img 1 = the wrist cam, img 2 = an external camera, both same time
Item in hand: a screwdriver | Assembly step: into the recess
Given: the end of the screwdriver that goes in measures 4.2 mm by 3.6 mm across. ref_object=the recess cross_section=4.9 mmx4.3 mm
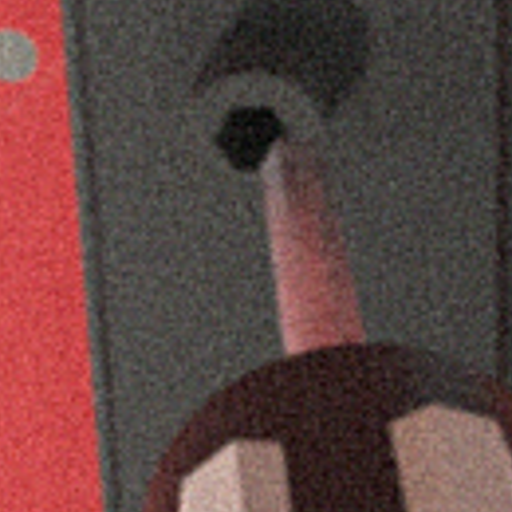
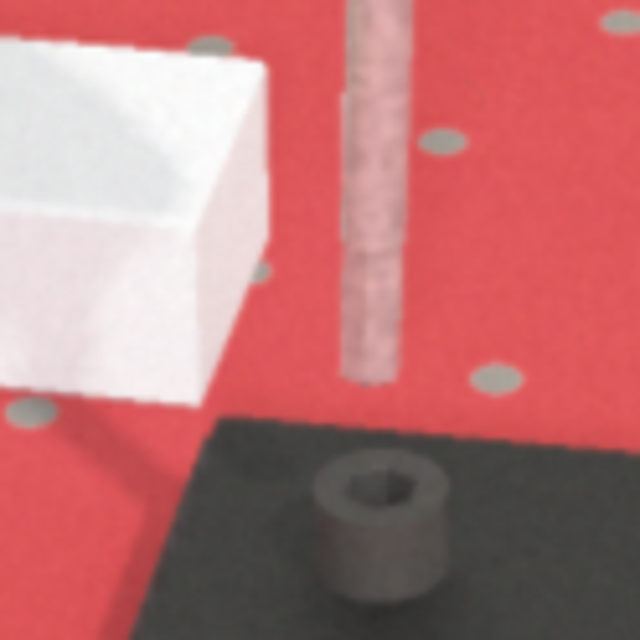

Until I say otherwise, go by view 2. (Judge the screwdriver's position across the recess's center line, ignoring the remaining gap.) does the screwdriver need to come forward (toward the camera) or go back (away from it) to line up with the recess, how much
forward, 3.0 mm
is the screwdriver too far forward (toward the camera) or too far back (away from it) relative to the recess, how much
too far back, 3.0 mm
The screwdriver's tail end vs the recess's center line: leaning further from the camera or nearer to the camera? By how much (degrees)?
6 degrees further
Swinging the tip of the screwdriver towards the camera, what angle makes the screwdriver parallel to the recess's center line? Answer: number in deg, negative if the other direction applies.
-6
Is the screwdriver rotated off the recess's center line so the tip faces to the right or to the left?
Left
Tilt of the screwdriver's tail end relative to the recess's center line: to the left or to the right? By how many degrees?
2 degrees right
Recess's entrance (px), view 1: (253, 139)
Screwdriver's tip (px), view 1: (294, 165)
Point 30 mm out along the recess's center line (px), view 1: (225, 369)
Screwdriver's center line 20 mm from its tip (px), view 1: (321, 324)
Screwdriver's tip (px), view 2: (369, 374)
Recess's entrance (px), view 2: (380, 487)
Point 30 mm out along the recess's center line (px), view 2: (376, 93)
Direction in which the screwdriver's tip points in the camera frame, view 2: [-0.05, 0.91, 0.42]
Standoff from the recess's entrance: 6.9 mm
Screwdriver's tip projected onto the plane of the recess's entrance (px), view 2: (370, 460)
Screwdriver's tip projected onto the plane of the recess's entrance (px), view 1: (298, 120)
